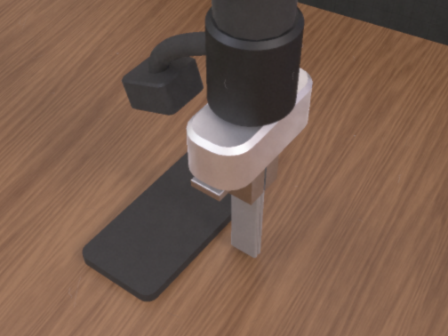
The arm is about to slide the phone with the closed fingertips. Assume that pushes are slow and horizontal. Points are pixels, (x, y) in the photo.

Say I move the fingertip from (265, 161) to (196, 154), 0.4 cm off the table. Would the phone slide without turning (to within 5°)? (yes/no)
no

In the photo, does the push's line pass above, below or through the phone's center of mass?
Above it

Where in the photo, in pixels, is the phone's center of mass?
(175, 217)
